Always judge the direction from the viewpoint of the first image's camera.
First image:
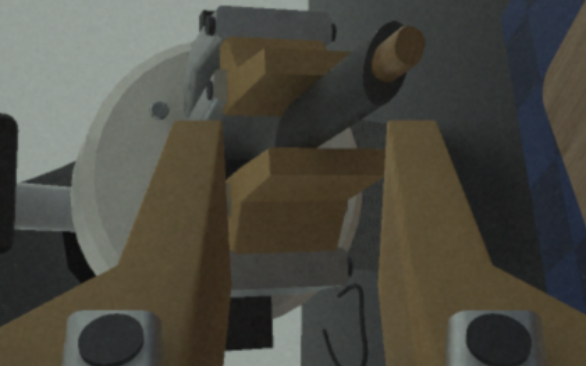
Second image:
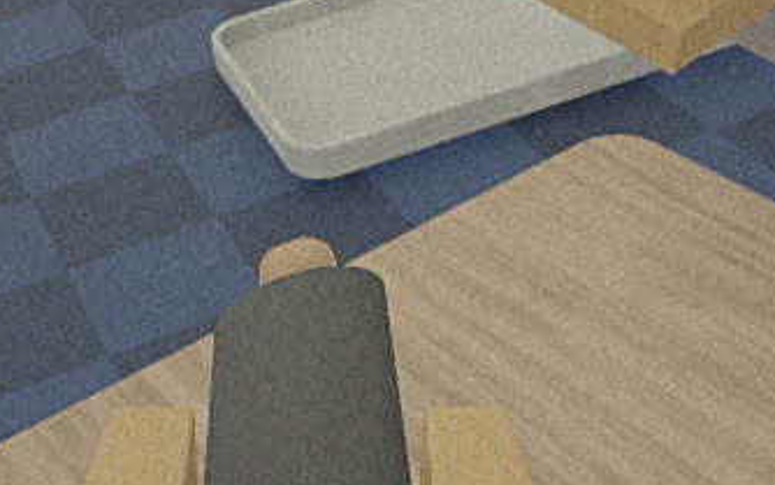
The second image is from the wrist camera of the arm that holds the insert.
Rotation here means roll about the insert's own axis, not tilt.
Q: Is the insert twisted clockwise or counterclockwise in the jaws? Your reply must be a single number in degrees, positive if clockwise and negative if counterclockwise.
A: +22
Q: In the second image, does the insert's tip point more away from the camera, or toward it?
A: away
